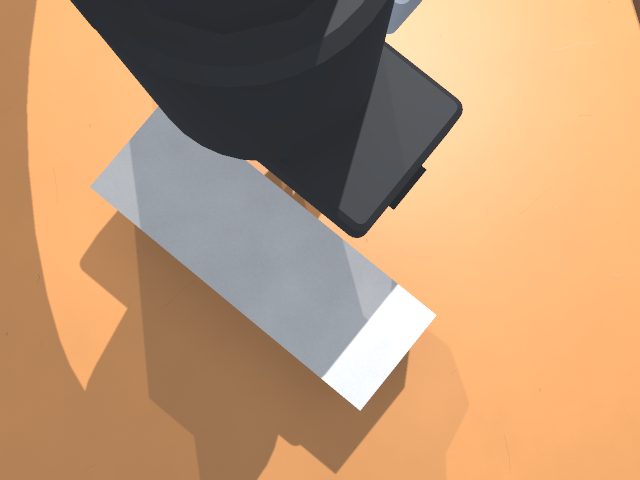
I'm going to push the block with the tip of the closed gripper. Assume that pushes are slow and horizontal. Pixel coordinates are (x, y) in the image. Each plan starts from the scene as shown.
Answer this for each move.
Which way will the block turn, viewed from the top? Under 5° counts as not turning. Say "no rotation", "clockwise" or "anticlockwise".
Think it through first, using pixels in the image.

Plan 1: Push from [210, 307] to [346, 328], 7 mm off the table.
Center of mass: [267, 255]
Looking along the push, its line passes 28 mm right of the center of mass.
Pushing on the right turns it counterclockwise.
Answer: anticlockwise

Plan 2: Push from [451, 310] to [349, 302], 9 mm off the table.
Center of mass: [267, 255]
Looking along the push, its line passes 18 mm left of the center of mass.
Pushing on the left turns it clockwise.
Answer: clockwise

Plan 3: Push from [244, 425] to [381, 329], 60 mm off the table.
Center of mass: [267, 255]
Looking along the push, its line passes 56 mm right of the center of mass.
Pushing on the right turns it counterclockwise.
Answer: anticlockwise

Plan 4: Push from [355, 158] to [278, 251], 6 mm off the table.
Center of mass: [267, 255]
The line of the push goes through the center of mass.
That leaves almost no lever to turn it.
Answer: no rotation

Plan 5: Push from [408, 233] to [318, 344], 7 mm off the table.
Center of mass: [267, 255]
Looking along the push, its line passes 45 mm left of the center of mass.
Pushing on the left turns it clockwise.
Answer: clockwise
